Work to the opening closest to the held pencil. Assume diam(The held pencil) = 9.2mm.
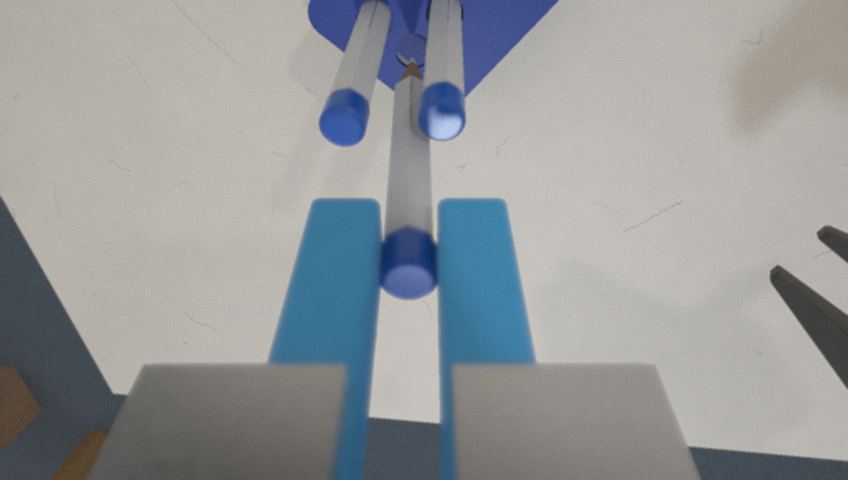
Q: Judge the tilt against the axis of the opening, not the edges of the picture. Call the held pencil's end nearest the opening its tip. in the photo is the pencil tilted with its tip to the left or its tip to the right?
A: left
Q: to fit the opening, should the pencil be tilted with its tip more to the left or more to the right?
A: right
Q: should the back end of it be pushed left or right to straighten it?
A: left
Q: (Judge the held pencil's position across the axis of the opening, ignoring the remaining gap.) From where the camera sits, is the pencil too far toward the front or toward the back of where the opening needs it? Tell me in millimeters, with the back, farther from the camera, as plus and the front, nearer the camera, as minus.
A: -1 mm
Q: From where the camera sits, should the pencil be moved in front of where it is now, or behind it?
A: behind
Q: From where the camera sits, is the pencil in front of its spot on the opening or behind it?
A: in front
